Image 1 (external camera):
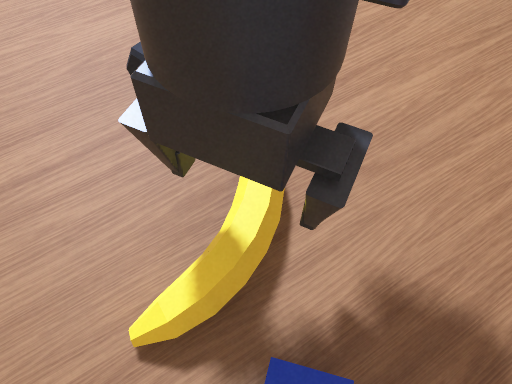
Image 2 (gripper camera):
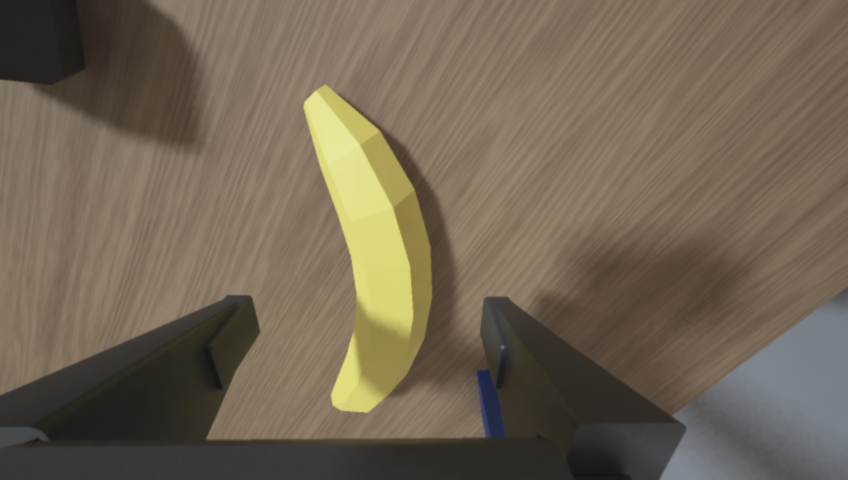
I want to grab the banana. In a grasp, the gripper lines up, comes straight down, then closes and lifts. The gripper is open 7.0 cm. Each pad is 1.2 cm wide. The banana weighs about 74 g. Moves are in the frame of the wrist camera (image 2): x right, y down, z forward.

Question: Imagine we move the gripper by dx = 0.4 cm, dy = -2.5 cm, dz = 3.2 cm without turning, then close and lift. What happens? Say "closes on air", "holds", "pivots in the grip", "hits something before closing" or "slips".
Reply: holds

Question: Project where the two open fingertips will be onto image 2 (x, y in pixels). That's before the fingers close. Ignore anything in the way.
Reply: (307, 236) and (478, 238)

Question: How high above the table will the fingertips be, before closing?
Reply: 0.6 cm

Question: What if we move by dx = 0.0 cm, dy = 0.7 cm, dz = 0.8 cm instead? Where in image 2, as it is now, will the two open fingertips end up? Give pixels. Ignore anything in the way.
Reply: (269, 328) and (477, 329)

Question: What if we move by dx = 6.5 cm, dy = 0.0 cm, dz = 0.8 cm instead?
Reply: (463, 309) and (667, 309)

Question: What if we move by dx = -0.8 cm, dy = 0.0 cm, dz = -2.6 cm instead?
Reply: (166, 340) and (468, 340)

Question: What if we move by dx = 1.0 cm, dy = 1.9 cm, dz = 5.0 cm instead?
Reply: (334, 329) and (484, 330)

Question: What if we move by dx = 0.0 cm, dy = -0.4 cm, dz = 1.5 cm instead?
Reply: (278, 294) and (474, 295)

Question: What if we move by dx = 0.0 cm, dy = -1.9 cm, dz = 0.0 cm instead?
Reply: (257, 254) and (481, 256)
